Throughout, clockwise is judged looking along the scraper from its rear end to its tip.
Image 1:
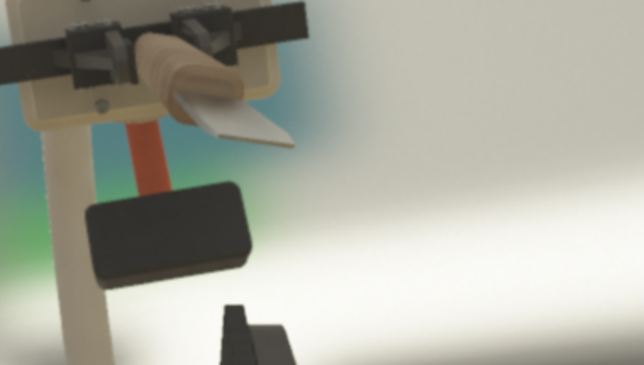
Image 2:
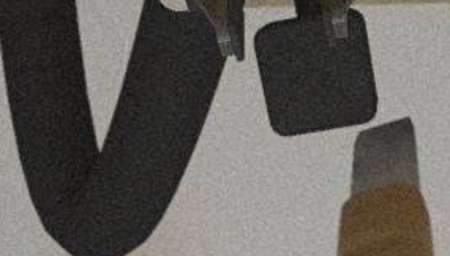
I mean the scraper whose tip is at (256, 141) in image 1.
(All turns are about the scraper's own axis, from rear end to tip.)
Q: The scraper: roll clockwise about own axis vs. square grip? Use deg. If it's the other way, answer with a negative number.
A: -16.9
